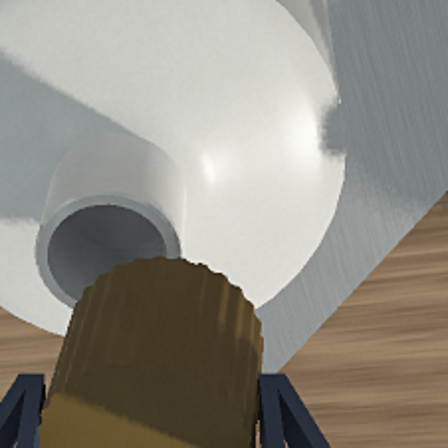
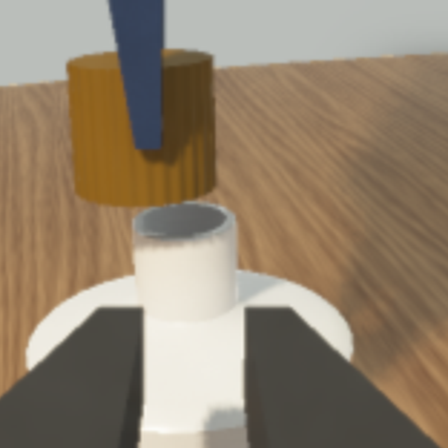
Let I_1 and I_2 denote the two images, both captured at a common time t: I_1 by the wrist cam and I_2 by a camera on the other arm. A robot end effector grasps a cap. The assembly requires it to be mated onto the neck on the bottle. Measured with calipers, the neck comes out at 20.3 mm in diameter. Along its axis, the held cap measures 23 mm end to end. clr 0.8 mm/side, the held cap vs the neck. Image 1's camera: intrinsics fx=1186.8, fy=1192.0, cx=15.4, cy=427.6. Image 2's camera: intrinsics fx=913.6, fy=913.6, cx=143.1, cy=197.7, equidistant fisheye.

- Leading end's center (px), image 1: (164,340)
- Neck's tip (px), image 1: (107,258)
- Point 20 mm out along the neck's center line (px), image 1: (93,342)
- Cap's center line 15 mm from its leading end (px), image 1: (151,408)
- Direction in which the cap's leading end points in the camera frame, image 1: [0.21, -0.62, 0.76]
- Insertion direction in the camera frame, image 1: [0.15, -0.63, 0.76]
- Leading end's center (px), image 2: (145,186)
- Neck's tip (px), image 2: (183,219)
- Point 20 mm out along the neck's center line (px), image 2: (178,119)
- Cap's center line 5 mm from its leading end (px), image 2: (144,159)
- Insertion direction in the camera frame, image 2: [0.06, 0.94, 0.34]
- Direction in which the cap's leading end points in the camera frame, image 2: [0.05, 0.96, 0.29]
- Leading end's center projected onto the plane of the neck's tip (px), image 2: (148,237)
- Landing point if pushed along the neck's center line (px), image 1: (168,299)

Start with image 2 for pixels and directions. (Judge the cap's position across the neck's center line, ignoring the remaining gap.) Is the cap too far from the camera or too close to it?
Too close to the camera, by 8.2 mm.

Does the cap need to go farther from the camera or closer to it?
Farther from the camera, by 8.2 mm.

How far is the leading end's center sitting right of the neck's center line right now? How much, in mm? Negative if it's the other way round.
-6.8

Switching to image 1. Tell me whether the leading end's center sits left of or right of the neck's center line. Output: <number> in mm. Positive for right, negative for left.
9.1

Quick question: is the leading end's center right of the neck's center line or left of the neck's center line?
Right
